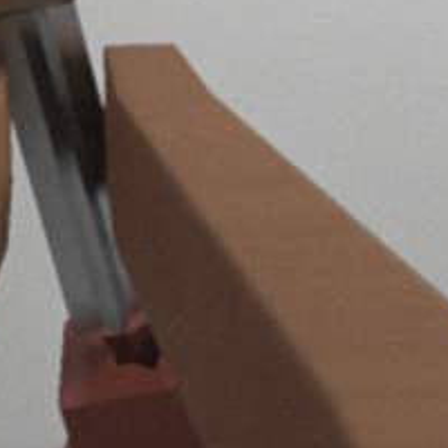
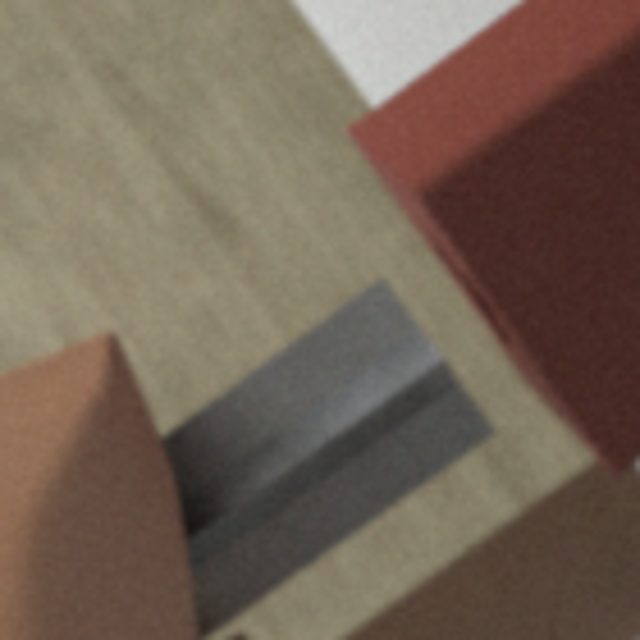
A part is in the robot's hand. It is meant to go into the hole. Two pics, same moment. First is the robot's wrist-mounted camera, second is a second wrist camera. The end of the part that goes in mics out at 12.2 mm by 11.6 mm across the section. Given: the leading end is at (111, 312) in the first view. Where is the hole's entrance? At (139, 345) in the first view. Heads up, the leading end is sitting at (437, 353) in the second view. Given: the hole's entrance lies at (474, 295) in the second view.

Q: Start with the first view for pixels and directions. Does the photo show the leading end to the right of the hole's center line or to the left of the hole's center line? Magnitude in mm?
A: Left, 2.4 mm

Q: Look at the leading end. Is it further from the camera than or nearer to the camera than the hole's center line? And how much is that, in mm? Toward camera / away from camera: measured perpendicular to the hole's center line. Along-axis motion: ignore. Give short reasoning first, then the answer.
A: The first view: leading end at (111, 312), hole at (139, 345)
The second view: leading end at (437, 353), hole at (474, 295)
Let g be the gap along the axis, d the offset away from the first view's camera, and s the offset to the right in the first view
s ≈ -2.4 mm
In the first view it looks 5.2 mm out along the axis: 0.84 g + 0.53 d = 5.2
In the second view it looks 4.1 mm out along the axis: 1.0 g + 0.05 d - 0.01 s = 4.1
Solving: g = 3.9 mm, d = 3.6 mm
Final answer: Further, 3.6 mm

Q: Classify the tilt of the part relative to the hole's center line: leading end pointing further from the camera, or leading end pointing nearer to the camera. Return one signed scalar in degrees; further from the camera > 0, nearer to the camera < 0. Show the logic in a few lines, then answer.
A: Leading end at (111, 312)
30 mm back along its center line: (56, 117)
If it were straight, that would be at (56, 117)
The difference has a component of 0.0 px further from the camera
At about 2.7 px/mm, that's 0.0 / 2.7 = 0.0 mm
Its rear end leans asin(0.0 / 30) = 0° that way
Final answer: 0

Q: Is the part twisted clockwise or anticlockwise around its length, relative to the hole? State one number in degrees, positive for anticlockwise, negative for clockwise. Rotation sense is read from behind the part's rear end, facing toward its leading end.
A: -2

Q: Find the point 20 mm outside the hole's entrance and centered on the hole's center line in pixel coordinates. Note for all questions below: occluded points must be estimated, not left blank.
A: (103, 216)

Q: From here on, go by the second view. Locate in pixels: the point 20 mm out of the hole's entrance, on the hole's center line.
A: (213, 482)

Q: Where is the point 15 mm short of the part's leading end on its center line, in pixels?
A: (247, 490)

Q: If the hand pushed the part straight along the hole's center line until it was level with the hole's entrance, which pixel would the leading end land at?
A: (487, 318)

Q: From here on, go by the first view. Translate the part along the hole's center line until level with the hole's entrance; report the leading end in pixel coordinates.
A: (118, 336)

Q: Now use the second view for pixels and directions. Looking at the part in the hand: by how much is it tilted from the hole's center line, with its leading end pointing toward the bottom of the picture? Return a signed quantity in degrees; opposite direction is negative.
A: 0

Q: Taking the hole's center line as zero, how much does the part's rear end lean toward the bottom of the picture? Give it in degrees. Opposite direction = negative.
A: 0
